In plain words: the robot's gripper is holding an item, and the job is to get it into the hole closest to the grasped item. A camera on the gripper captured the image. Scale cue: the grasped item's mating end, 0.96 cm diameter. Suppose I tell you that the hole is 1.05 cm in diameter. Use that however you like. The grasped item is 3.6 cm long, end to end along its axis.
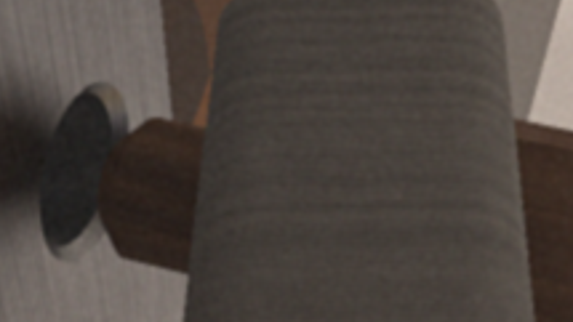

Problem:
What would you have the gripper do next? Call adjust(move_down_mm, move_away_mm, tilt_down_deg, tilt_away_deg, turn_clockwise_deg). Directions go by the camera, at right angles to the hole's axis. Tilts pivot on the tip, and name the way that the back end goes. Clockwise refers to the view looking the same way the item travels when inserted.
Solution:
adjust(-0.2, 0.1, 0, 0, 0)
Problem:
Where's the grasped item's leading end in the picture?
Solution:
(119, 183)
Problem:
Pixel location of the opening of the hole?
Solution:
(87, 172)
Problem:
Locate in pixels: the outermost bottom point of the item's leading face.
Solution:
(109, 228)
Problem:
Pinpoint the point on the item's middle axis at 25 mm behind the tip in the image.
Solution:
(486, 269)
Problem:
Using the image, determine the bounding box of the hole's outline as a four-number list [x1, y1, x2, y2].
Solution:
[46, 95, 123, 249]
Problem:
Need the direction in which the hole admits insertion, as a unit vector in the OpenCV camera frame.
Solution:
[-0.95, -0.22, 0.22]
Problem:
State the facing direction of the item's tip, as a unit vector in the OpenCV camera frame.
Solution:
[-0.95, -0.22, 0.22]
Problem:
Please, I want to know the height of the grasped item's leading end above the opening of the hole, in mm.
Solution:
2 mm
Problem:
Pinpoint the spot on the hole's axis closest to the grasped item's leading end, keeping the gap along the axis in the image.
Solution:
(121, 180)
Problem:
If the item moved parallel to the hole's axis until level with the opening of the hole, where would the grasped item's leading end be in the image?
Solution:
(85, 175)
